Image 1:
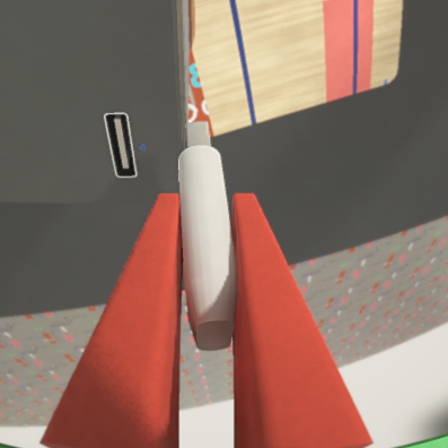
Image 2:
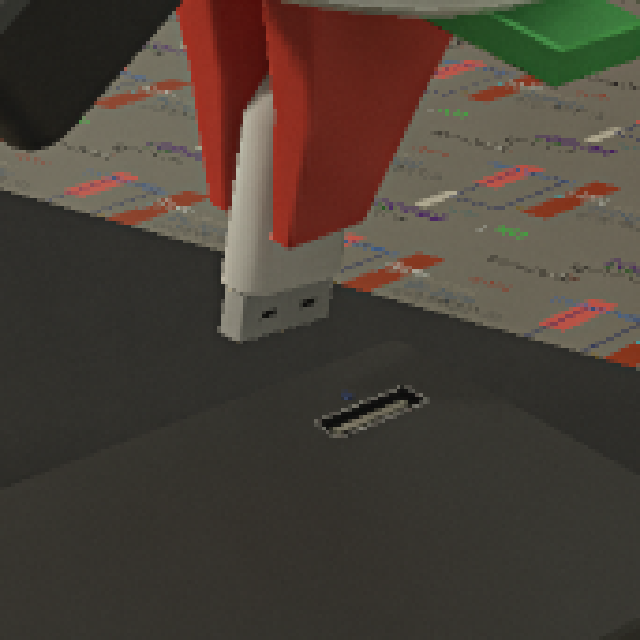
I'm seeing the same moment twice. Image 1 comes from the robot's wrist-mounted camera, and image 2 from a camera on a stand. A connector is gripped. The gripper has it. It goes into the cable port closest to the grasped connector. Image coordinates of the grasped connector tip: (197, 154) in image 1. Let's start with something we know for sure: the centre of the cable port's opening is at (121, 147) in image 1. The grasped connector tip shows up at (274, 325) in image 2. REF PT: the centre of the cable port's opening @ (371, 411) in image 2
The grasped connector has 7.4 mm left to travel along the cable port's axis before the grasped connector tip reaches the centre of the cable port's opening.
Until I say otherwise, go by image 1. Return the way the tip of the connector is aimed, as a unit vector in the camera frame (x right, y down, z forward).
[-0.08, -0.70, 0.71]
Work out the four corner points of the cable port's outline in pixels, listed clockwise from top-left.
(105, 114), (126, 113), (136, 176), (117, 176)
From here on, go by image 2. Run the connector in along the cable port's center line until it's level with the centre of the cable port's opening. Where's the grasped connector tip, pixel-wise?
(267, 367)
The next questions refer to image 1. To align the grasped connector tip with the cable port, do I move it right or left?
left
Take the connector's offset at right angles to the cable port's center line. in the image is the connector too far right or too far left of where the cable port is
too far right
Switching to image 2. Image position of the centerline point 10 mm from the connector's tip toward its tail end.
(283, 264)
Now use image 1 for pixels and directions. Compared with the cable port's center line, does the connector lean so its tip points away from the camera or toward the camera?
toward
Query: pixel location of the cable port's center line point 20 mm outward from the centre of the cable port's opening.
(109, 210)
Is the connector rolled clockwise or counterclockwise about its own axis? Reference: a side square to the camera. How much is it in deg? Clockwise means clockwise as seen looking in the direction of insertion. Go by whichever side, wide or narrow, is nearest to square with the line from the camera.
clockwise, 2.9 degrees
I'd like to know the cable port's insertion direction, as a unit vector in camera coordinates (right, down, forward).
[-0.03, -0.66, 0.75]
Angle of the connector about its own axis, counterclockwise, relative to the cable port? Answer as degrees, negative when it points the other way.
0.0
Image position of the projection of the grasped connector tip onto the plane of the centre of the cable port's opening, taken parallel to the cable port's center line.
(196, 133)
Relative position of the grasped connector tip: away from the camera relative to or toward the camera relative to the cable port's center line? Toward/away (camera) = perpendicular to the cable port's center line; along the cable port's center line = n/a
toward
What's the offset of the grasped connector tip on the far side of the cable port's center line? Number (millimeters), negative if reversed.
-6.5
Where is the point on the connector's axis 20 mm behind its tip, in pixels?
(204, 230)
